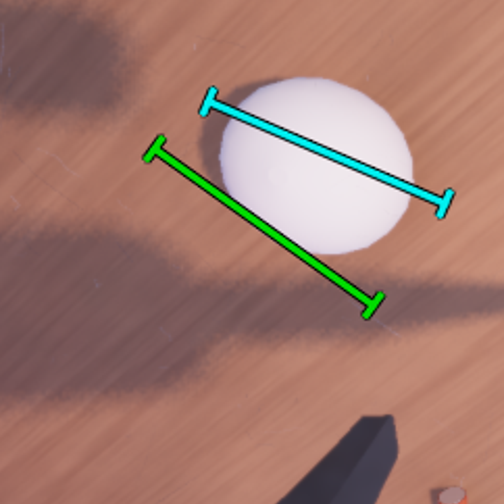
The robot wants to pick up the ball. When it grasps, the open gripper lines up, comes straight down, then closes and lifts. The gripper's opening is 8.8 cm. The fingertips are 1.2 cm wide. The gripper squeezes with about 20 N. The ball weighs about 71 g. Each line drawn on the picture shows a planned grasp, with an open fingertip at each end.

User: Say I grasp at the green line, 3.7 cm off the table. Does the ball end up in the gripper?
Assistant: No
